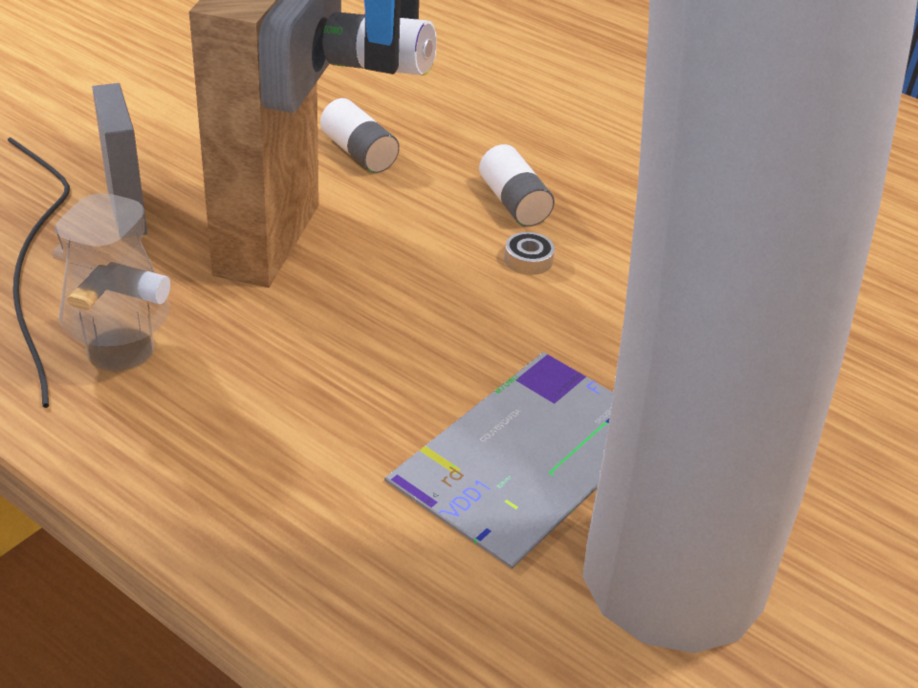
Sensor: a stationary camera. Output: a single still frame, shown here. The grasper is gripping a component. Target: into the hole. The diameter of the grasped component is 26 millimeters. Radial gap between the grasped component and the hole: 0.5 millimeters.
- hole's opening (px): (320, 44)
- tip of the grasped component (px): (334, 38)
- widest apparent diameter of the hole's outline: 55 px
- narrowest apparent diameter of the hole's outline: 16 px
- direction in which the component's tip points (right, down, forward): [-0.92, -0.18, 0.34]
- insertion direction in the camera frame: [-0.97, -0.21, 0.14]

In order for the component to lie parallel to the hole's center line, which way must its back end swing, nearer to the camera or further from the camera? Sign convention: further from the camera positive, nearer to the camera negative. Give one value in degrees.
11

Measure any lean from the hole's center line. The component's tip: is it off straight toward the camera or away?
Away, by 11°.

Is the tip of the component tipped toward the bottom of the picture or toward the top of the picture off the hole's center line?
down

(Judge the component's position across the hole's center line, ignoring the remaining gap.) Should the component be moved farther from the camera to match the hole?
No
